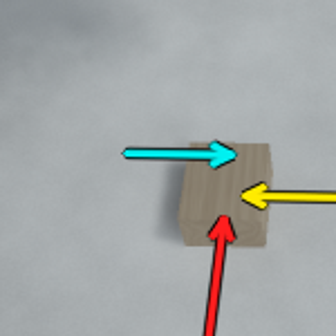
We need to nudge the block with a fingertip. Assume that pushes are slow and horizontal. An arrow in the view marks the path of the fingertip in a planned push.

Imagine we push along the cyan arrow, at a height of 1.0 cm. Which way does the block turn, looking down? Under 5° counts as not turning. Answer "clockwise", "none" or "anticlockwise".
clockwise
